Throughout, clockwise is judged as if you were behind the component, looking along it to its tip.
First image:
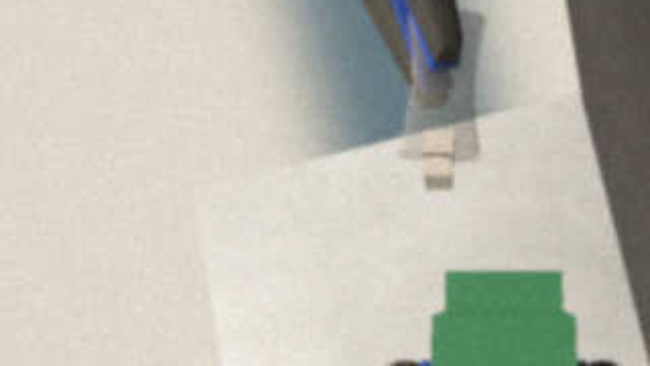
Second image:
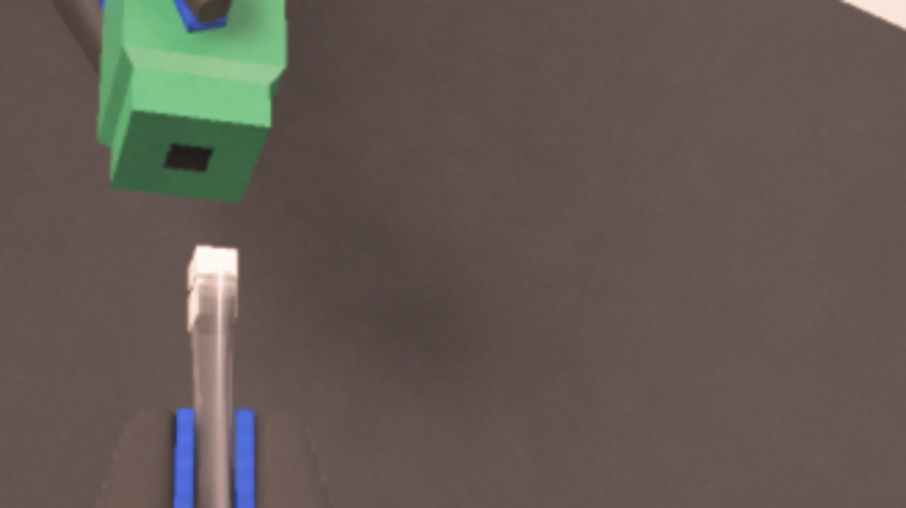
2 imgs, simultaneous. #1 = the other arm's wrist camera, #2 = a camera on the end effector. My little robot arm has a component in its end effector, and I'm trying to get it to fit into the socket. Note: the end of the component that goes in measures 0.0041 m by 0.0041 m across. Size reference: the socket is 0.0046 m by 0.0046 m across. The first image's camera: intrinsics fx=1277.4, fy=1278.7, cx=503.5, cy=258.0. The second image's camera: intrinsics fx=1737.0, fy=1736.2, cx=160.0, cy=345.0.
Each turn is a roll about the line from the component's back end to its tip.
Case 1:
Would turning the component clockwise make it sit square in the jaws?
No
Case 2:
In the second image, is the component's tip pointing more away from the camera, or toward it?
Away
